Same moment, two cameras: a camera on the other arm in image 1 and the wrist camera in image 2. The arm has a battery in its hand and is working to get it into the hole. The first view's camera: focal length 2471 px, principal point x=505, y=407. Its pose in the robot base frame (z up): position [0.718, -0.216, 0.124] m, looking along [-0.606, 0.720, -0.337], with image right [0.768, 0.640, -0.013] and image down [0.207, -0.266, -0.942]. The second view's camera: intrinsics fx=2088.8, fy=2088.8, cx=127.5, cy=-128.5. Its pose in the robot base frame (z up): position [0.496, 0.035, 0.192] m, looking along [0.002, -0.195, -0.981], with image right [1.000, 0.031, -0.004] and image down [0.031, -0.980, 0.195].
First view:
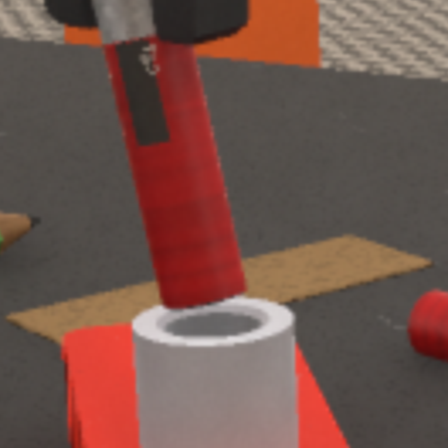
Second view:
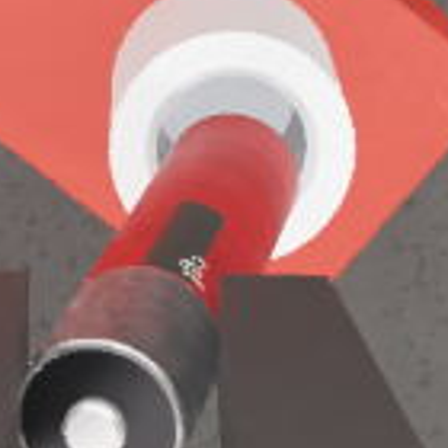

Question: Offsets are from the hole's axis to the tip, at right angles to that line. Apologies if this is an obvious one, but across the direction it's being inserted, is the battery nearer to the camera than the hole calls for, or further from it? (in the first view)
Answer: nearer
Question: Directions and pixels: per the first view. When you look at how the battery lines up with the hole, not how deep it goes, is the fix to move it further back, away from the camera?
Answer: Yes
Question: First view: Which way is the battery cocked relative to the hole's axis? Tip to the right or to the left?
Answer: right
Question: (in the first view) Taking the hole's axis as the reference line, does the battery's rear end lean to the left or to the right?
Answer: left
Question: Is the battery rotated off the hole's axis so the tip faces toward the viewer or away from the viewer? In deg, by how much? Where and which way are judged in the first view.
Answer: toward, 9°
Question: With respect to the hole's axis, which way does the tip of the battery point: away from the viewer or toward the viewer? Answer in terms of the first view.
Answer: toward
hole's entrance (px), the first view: x=213, y=320
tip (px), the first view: x=205, y=300
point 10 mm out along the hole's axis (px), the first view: x=208, y=241
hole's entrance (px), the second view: x=232, y=150
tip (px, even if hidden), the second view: x=234, y=175
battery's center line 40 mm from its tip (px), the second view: x=113, y=395
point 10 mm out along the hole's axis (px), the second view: x=238, y=193
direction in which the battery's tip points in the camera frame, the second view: [0.23, -0.19, 0.95]
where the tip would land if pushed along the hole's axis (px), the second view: x=232, y=163
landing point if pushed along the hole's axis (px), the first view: x=206, y=322
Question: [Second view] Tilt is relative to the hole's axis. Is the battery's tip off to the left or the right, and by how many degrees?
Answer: The right, 13°
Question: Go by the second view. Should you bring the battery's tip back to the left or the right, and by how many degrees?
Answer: The left, 13°
